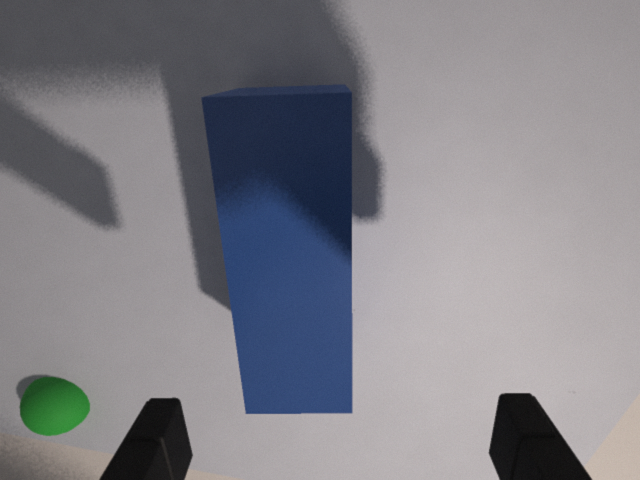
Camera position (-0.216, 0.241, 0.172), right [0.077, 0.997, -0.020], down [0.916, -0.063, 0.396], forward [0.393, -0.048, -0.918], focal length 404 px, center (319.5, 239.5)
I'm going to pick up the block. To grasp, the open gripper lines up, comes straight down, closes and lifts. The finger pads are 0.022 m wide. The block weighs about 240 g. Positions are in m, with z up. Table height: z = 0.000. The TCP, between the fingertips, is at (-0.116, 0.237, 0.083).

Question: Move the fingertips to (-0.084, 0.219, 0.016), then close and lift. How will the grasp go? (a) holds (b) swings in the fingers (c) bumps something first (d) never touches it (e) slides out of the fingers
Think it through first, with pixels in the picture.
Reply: Open fingertips: (207, 364) and (396, 361)
Their height above the table: 0.016 m
Way in: clear.
The fingers overlap it by 0.037 m from their tips.
Width at the pads: 0.041 m
Once gripped, the pads press on it head-on.
Weight: about 240 g
Center of mass: (295, 249), 0.059 m horizontally from the middle of where it's gripped
The pads can hold that.
Answer: a

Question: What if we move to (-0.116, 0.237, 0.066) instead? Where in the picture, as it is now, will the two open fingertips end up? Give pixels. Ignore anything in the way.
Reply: (202, 388) and (474, 384)

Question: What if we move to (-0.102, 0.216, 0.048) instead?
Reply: (171, 383) and (401, 379)
